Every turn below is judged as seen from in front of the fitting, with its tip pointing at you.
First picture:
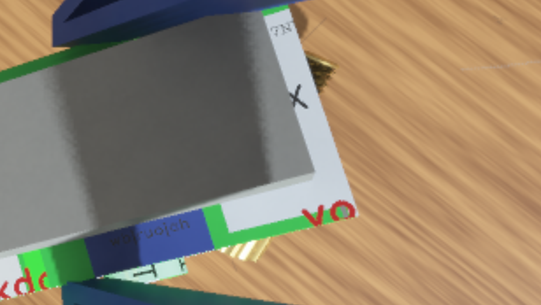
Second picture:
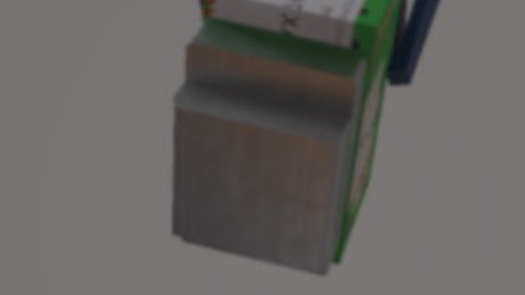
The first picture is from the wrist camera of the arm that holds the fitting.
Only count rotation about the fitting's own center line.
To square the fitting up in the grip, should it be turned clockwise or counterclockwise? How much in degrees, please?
14.3° counterclockwise
